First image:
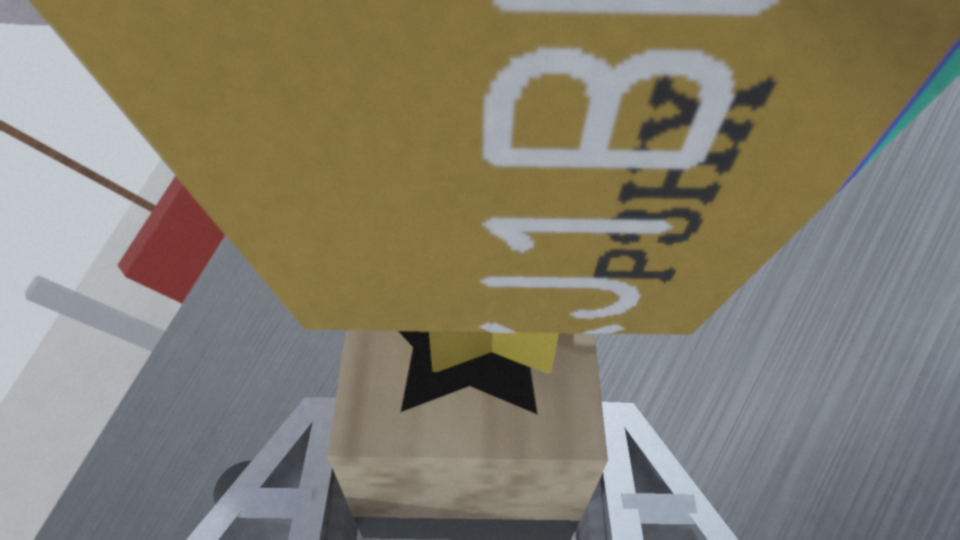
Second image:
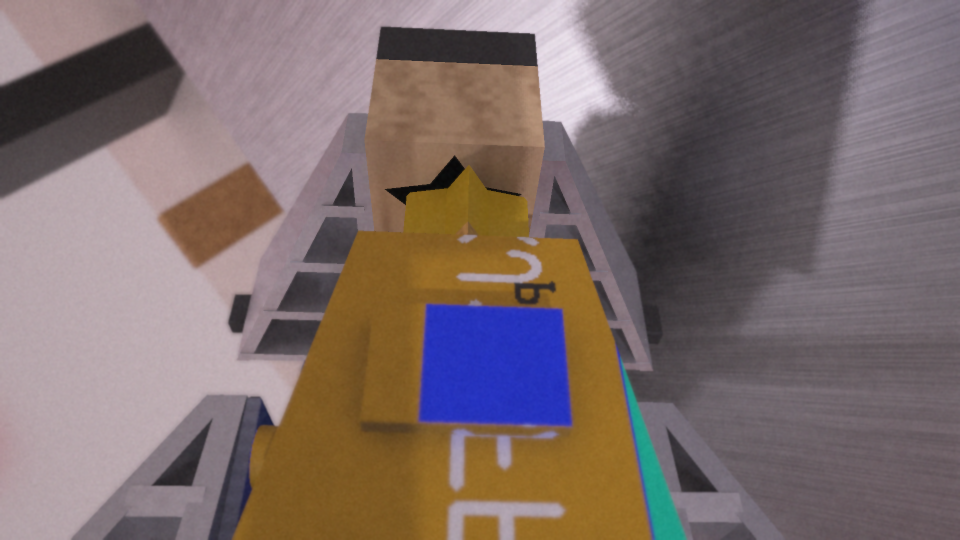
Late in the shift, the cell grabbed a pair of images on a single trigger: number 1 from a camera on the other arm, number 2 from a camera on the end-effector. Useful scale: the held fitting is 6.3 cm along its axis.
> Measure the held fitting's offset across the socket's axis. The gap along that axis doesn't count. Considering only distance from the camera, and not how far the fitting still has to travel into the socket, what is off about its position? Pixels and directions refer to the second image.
It is too close to the camera
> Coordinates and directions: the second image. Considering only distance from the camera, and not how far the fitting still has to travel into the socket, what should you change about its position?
Move it farther from the camera
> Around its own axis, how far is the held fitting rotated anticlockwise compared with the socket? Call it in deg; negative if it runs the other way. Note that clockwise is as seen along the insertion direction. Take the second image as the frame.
0
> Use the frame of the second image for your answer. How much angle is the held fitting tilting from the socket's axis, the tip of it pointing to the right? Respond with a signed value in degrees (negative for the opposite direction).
0
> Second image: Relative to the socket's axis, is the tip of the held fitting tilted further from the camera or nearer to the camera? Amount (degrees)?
further, 1 degree
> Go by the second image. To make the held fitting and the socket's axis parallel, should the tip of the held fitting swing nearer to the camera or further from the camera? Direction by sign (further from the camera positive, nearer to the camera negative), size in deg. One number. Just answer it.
-1
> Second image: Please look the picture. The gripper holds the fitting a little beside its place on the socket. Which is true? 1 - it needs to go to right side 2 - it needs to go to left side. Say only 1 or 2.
2
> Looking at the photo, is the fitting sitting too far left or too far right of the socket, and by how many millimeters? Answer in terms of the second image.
Too far right, 2.3 mm
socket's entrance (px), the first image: (470, 332)
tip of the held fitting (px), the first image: (491, 309)
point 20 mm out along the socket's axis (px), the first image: (472, 212)
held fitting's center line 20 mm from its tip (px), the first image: (497, 179)
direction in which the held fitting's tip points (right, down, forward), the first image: [-0.01, 0.61, 0.79]
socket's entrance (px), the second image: (452, 206)
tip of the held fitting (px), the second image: (466, 207)
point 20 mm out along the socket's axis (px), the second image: (450, 304)
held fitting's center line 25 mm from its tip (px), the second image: (463, 335)
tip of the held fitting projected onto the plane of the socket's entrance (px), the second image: (466, 199)
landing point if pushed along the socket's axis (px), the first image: (490, 318)
